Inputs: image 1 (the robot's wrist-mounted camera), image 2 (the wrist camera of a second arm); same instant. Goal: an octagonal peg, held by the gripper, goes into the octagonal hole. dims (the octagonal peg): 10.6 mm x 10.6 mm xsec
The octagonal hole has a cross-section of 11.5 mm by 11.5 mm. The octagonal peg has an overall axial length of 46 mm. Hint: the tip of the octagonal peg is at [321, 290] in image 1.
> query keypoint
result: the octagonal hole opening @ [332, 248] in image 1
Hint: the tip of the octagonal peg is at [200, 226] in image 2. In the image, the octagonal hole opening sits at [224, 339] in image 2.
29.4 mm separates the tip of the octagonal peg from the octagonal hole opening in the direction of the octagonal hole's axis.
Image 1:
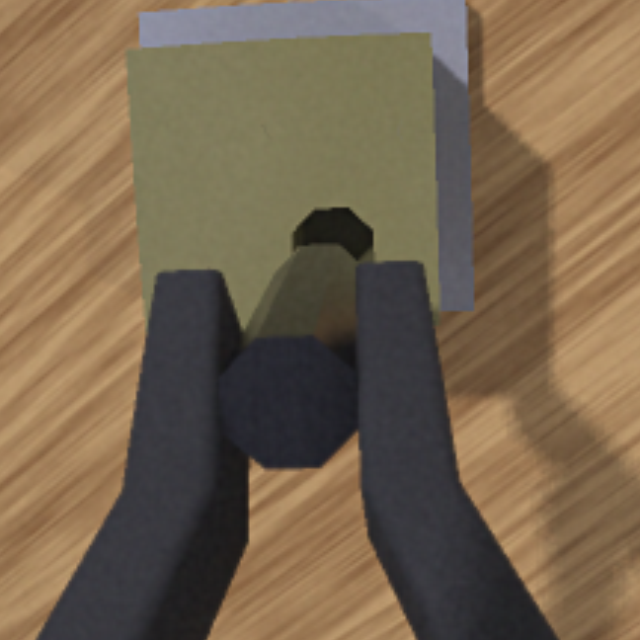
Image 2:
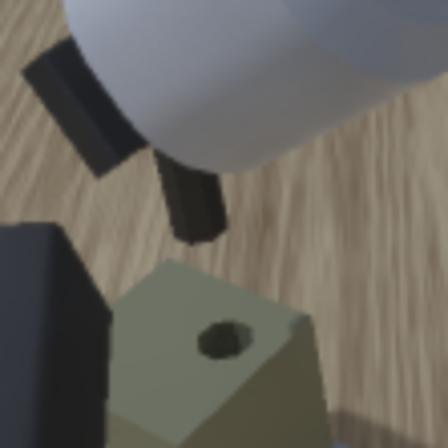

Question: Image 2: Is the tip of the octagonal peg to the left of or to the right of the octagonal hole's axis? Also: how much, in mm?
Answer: 0.2 mm right
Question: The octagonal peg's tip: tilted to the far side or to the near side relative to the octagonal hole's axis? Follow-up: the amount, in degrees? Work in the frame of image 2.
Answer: 0 degrees
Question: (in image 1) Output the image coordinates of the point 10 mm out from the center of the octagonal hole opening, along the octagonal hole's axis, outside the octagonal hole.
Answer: [329, 260]
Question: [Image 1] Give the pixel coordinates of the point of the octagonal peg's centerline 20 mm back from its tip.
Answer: [310, 328]
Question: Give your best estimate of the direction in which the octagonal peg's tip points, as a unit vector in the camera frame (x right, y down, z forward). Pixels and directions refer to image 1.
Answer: [0.02, -0.29, 0.96]
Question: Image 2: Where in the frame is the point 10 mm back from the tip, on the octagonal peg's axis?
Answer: [191, 184]
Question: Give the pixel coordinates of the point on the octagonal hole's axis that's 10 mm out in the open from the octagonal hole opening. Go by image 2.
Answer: [216, 303]
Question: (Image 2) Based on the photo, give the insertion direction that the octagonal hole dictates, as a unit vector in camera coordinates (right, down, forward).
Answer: [0.10, 0.72, 0.68]
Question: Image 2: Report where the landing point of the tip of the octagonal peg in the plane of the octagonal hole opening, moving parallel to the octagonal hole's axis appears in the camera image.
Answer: [226, 340]
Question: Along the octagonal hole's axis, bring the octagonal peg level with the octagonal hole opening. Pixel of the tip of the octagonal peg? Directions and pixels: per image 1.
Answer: [333, 251]
